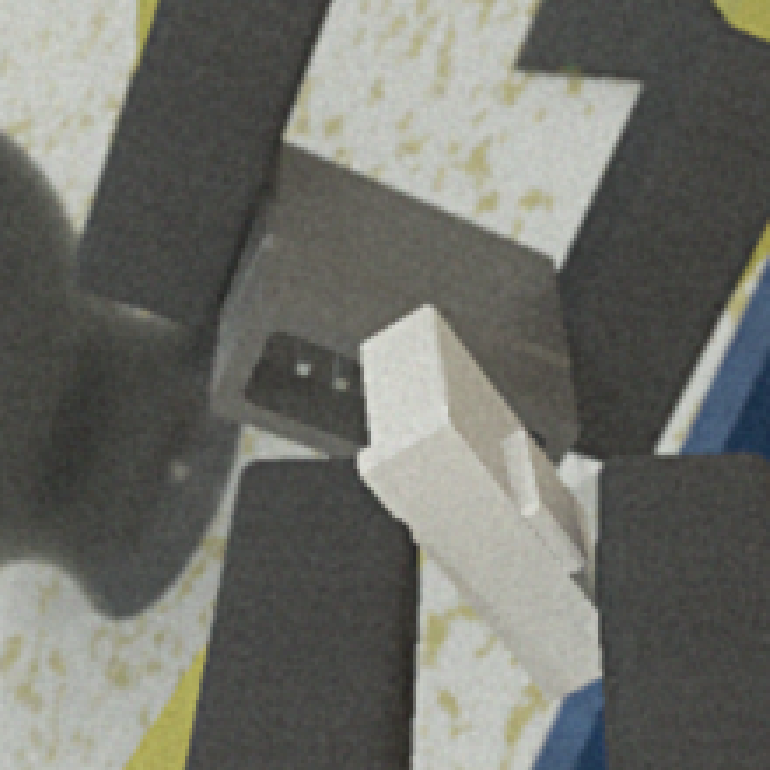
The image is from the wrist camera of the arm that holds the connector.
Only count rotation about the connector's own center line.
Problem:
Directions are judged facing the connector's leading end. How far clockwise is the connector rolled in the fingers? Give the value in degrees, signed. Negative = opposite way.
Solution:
31
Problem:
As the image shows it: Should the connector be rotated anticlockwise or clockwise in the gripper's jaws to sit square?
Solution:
Clockwise
